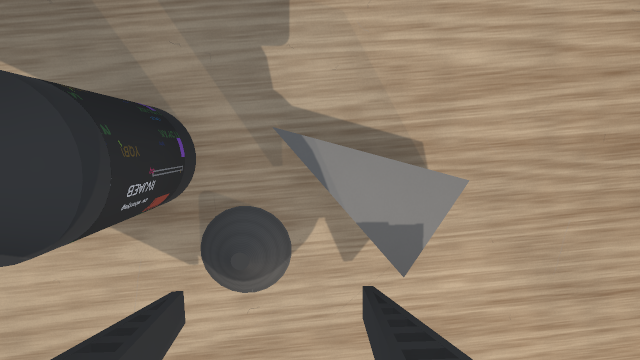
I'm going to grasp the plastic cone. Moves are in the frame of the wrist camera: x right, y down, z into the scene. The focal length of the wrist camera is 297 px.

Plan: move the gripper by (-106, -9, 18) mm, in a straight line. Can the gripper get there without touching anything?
Yes

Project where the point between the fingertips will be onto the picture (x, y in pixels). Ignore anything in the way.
(73, 271)

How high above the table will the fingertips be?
12 mm

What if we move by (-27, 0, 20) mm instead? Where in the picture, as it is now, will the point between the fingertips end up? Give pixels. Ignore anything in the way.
(228, 288)
